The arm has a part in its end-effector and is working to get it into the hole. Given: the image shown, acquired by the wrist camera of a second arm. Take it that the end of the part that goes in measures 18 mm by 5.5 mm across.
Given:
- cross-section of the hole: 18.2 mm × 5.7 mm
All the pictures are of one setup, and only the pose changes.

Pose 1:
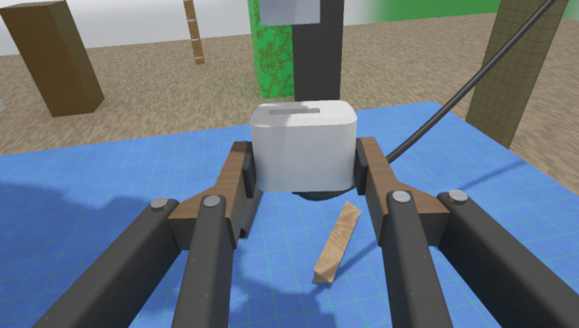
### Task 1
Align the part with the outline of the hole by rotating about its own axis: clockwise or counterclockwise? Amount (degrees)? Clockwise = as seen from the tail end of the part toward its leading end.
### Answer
0 degrees
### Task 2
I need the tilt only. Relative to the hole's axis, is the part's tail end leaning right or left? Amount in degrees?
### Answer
0 degrees

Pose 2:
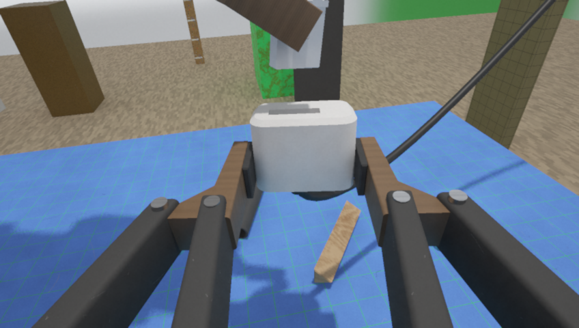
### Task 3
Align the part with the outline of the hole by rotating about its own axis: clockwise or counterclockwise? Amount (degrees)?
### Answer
Clockwise, 29 degrees
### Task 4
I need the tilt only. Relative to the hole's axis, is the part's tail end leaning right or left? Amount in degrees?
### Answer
Right, 7 degrees
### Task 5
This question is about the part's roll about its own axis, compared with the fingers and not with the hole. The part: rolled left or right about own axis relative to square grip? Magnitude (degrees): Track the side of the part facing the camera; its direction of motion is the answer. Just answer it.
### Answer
Right, 29 degrees

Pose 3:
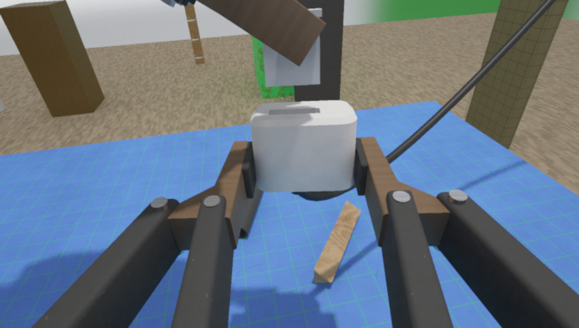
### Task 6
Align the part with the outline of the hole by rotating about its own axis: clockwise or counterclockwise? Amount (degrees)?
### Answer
0 degrees
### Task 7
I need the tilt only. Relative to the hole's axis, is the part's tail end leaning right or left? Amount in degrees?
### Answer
0 degrees
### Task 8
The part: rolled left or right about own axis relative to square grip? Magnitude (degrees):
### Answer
Left, 12 degrees

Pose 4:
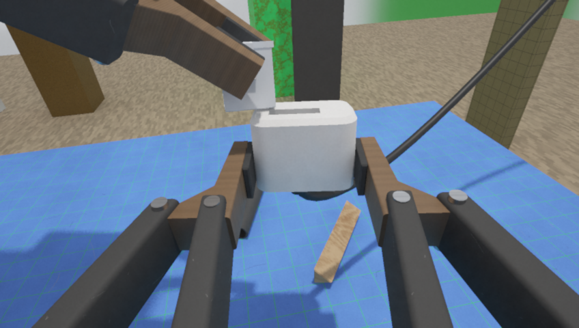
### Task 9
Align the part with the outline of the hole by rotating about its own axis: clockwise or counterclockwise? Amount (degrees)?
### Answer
Clockwise, 15 degrees
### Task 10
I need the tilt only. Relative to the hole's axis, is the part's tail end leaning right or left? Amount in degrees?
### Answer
0 degrees
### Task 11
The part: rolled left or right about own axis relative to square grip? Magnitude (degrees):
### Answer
Right, 19 degrees
